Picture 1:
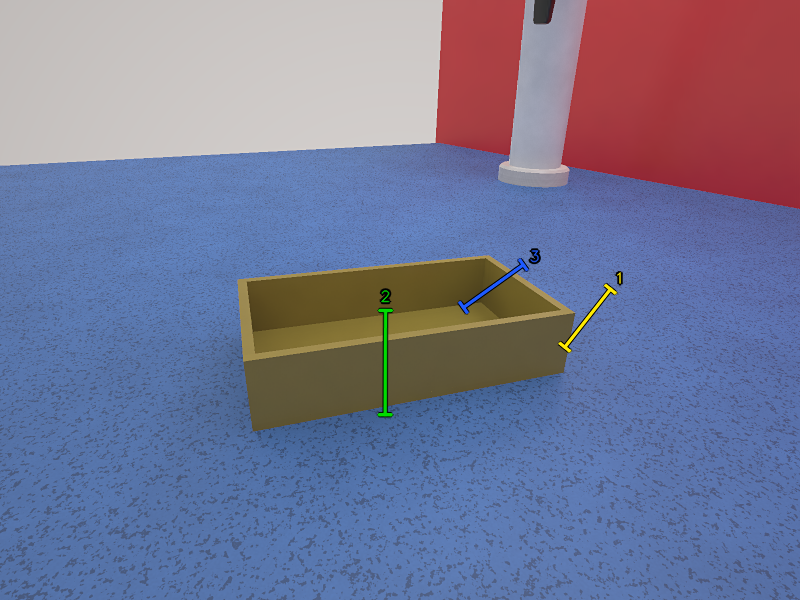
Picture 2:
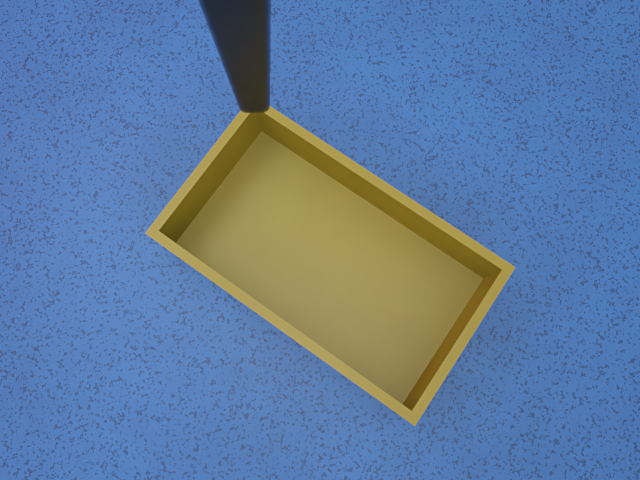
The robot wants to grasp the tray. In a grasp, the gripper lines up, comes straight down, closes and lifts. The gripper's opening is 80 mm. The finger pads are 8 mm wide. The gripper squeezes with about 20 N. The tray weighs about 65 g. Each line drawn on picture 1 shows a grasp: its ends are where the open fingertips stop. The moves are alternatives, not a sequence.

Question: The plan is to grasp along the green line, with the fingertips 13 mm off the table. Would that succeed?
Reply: Yes

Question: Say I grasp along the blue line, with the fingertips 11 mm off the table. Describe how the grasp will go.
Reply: It's held firmly, and lifts cleanly.
